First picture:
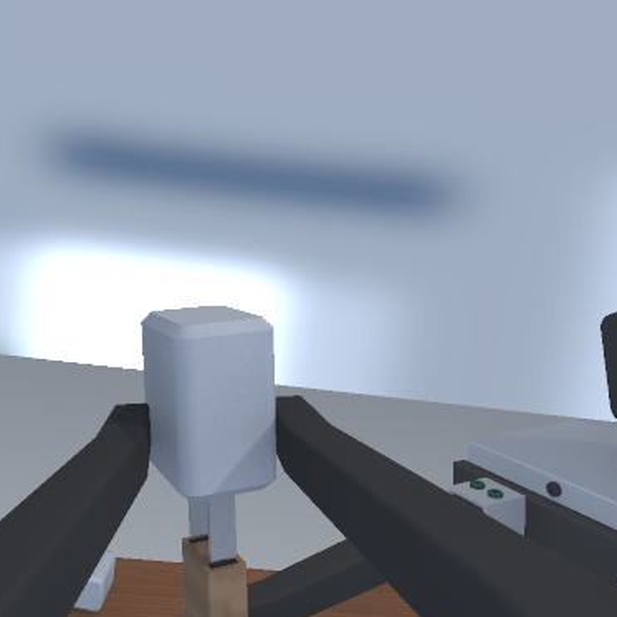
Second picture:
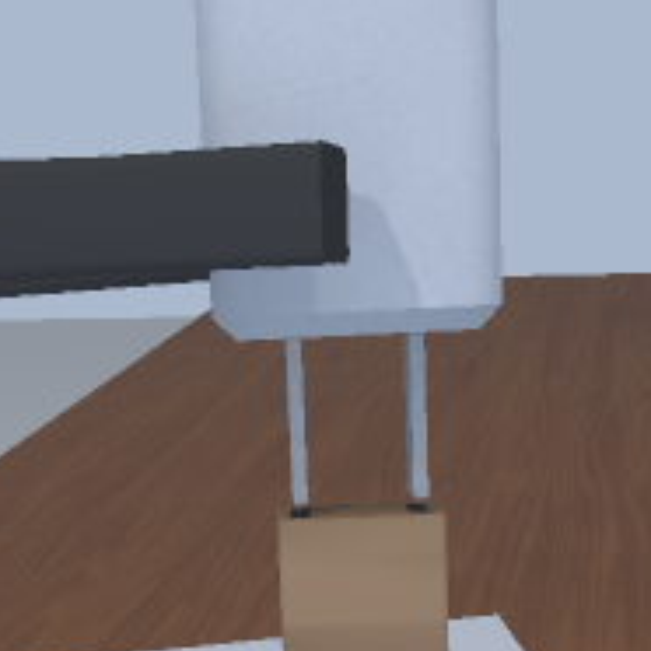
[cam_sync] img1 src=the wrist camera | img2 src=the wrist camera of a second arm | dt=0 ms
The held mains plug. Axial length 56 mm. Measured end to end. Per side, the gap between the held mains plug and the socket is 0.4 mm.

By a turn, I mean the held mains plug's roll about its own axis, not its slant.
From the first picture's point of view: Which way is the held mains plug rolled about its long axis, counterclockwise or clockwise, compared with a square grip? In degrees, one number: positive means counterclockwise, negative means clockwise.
19
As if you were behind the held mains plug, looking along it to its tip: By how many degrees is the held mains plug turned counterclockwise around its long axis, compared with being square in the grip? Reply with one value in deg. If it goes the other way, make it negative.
19
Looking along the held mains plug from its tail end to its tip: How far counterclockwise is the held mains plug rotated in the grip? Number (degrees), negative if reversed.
19
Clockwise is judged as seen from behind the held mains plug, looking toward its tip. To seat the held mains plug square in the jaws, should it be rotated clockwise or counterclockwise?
Clockwise
